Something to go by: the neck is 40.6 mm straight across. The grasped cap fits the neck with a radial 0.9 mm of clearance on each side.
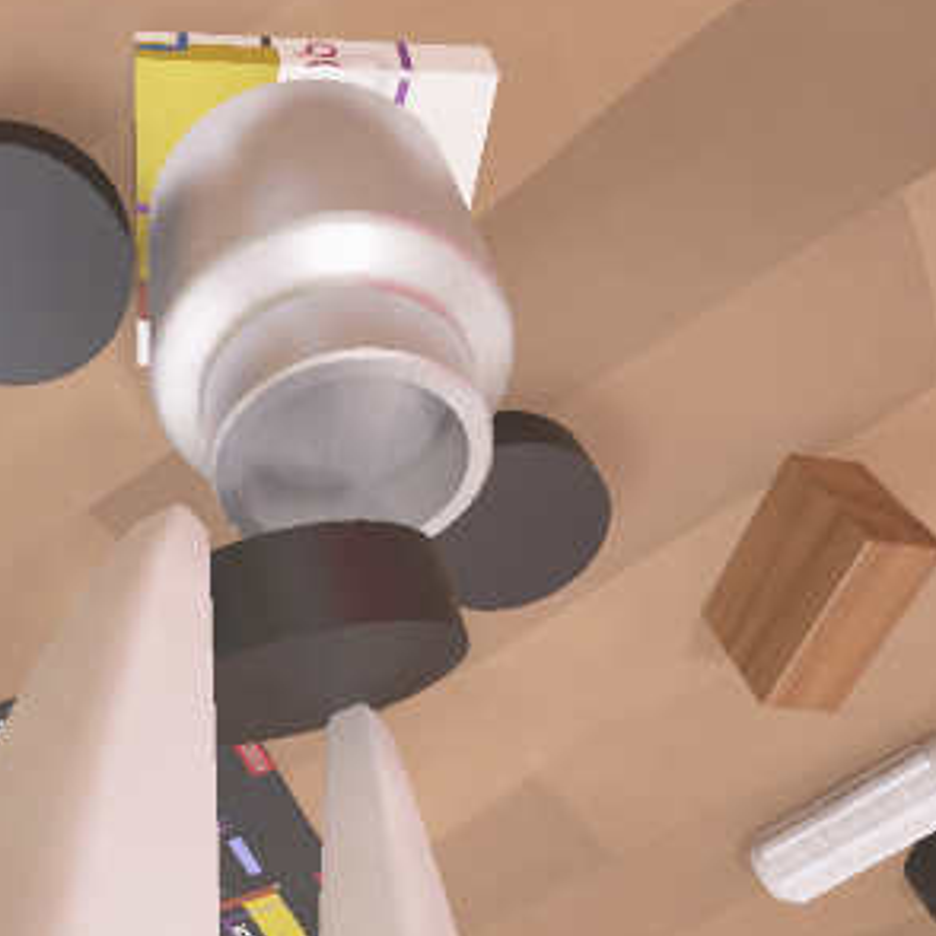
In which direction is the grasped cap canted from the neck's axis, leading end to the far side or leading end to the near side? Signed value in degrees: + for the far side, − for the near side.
-20

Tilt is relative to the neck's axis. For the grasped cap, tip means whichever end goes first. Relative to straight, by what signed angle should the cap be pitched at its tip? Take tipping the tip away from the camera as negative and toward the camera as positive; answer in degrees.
-20°

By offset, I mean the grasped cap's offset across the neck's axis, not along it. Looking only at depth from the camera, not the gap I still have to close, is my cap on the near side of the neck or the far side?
It's on the far side.

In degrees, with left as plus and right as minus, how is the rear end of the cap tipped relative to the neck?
-6°

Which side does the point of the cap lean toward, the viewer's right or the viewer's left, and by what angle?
The viewer's left, 6°

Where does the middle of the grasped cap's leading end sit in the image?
[281, 597]

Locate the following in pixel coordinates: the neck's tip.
[352, 470]

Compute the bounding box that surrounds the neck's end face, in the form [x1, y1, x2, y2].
[215, 358, 489, 563]

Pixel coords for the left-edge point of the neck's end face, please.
[217, 492]

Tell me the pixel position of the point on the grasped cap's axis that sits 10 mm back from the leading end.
[298, 665]

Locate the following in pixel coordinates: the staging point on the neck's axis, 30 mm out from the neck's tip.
[387, 635]

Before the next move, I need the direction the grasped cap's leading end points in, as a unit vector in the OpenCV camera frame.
[-0.23, -0.87, 0.43]

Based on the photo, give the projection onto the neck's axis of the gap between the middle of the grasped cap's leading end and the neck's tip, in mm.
14 mm

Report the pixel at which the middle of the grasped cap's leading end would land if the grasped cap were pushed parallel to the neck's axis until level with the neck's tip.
[272, 524]

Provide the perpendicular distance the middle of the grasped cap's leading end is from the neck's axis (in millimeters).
15 mm
